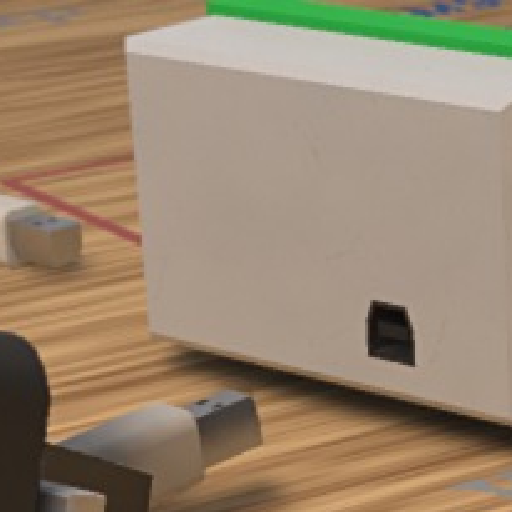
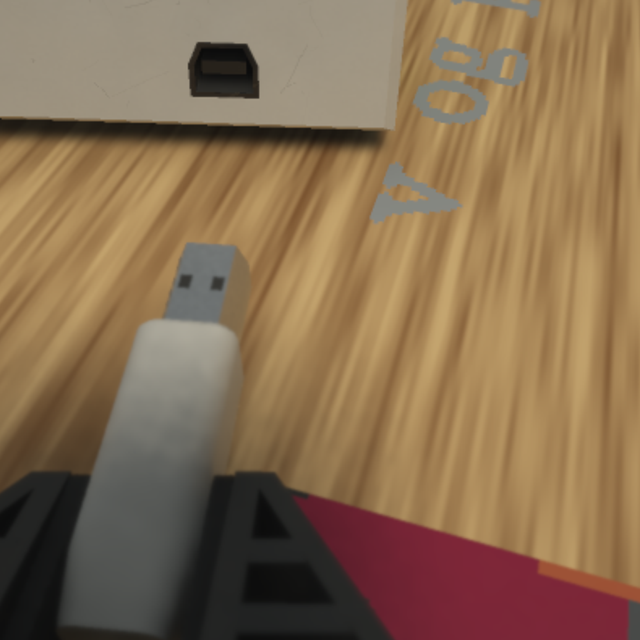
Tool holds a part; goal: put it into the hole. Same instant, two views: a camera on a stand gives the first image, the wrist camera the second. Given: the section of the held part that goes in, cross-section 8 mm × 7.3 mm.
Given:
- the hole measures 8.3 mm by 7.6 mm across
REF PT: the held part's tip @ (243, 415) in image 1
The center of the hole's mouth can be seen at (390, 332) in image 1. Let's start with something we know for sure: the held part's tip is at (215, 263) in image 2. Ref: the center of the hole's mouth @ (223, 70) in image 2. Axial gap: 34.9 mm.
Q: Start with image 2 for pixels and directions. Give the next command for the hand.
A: Swing the part's rear end 4° right and 5° to the near side, pivoting on its leading end. Roll it 2° clockwise, as seen from its rear end. Move the part 0.30 cm left and 0.27 cm to the near side. Then push it straight in.
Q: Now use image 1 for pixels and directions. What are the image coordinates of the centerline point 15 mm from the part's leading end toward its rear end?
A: (164, 448)
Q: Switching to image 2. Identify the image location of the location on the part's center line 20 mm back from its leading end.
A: (175, 420)
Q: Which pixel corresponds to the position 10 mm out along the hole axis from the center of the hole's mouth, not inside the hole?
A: (215, 111)
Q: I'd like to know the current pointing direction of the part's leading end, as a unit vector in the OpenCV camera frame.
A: [0.09, -0.69, 0.72]
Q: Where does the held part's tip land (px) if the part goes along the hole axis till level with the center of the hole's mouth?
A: (241, 89)
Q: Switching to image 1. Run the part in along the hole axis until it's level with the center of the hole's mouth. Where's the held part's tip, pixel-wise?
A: (403, 355)
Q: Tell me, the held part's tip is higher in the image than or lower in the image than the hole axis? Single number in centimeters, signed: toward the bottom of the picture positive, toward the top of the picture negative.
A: 0.39
